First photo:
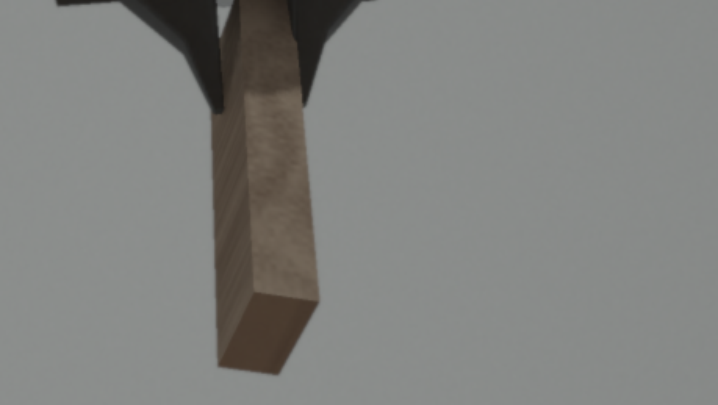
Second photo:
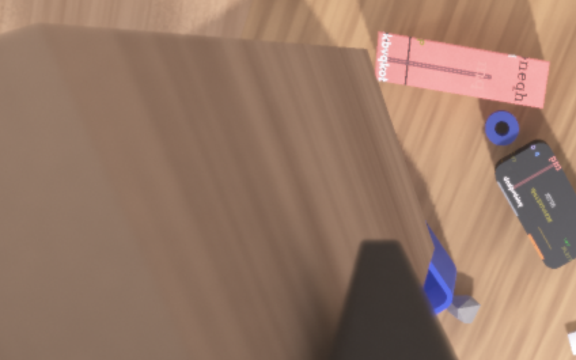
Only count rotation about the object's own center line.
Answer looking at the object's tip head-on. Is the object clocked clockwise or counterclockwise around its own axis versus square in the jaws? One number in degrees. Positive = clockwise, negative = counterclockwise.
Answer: 16
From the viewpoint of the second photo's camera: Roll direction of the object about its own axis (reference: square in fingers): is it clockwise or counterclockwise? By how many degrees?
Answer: 16° counterclockwise
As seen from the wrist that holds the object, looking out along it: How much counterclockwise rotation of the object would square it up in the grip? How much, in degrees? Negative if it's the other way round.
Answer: -16
